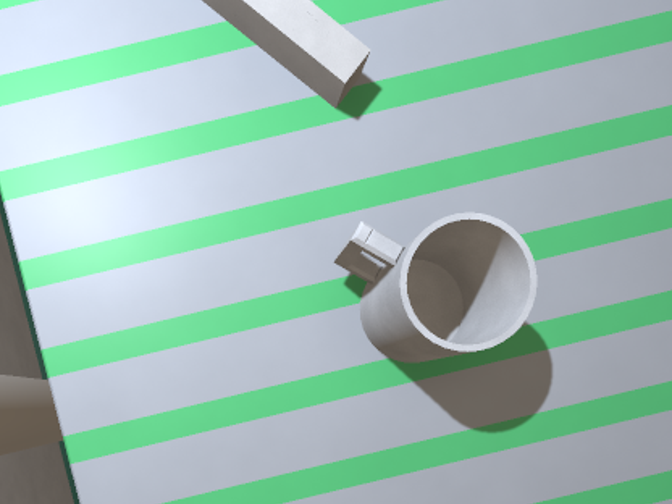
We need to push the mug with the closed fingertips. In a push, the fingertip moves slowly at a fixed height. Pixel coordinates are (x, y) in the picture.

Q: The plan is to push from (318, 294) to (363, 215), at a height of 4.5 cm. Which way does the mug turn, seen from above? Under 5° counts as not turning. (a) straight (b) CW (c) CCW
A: b
